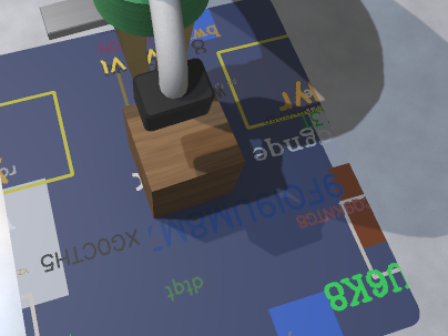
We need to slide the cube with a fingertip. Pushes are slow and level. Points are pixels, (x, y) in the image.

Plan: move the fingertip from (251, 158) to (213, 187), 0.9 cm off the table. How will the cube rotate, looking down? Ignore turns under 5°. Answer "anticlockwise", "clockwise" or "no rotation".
clockwise

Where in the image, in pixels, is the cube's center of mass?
(180, 152)

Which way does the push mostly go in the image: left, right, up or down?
left
